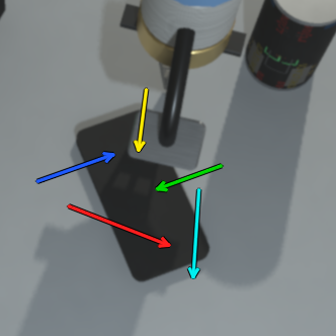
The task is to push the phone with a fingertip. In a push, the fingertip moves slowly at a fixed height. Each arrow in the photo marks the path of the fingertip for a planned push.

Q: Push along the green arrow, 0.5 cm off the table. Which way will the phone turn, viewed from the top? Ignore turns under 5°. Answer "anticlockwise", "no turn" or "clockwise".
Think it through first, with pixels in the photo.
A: The push goes from [221, 165] to [157, 188].
In the photo, it goes mostly left.
The center of mass is at [141, 193].
The push's line passes through the center of mass.
Pushing left, through the center of mass, slides it with almost no turn.
Answer: no turn
